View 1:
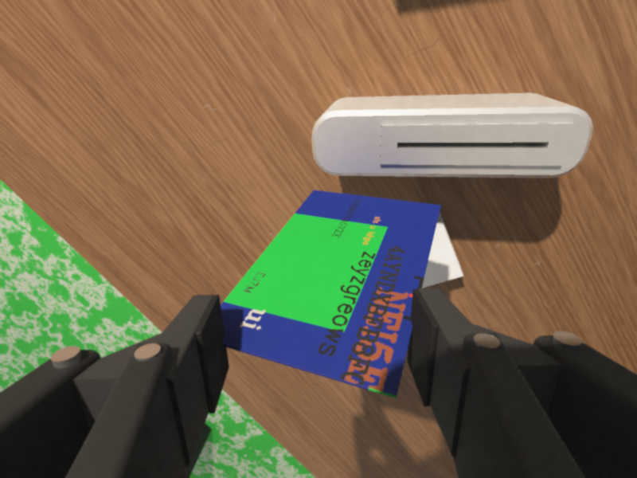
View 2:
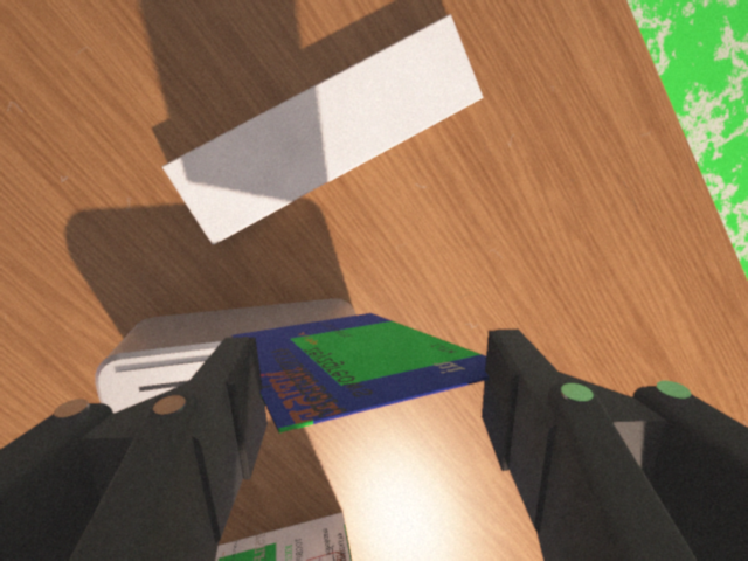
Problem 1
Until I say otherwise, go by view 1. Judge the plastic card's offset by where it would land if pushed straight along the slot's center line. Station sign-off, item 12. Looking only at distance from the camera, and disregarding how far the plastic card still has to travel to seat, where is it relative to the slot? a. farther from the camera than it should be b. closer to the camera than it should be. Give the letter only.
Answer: a
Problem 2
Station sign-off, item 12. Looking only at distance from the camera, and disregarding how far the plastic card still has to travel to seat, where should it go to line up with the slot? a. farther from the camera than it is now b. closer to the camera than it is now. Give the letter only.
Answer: b
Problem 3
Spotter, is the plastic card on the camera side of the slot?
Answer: No
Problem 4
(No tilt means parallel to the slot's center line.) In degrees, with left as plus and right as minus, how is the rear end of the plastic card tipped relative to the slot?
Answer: +14°
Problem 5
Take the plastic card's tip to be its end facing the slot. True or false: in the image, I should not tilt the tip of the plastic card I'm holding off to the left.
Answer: False
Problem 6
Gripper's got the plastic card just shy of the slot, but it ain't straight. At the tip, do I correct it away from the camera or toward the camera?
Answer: Away
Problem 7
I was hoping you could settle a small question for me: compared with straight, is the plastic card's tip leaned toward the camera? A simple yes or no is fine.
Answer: Yes
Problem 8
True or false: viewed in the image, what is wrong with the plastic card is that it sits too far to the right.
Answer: False
